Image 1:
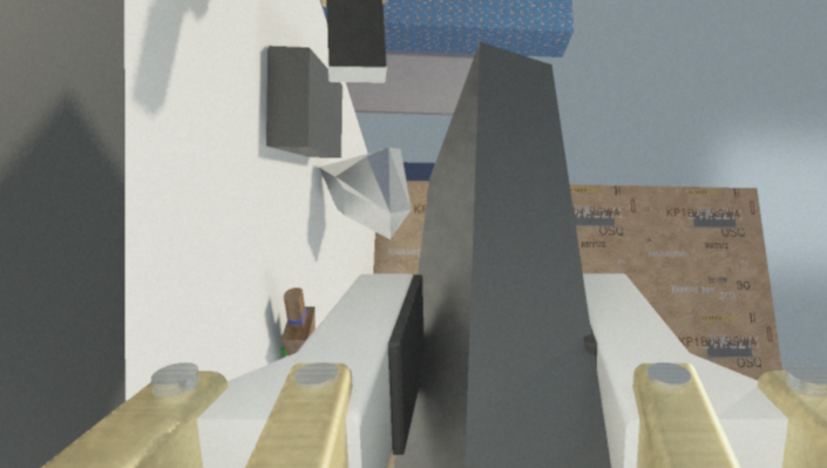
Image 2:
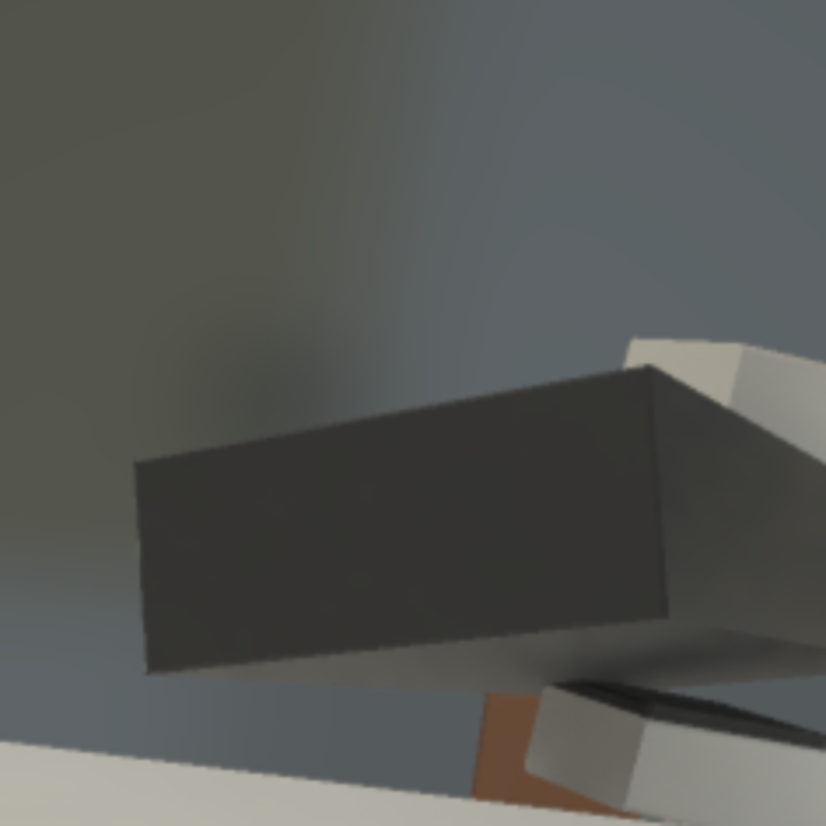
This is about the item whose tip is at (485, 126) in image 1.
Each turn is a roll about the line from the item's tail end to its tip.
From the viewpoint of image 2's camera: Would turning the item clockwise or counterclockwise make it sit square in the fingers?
Clockwise

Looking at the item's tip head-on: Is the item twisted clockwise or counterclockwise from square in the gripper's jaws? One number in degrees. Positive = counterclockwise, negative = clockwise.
19.2
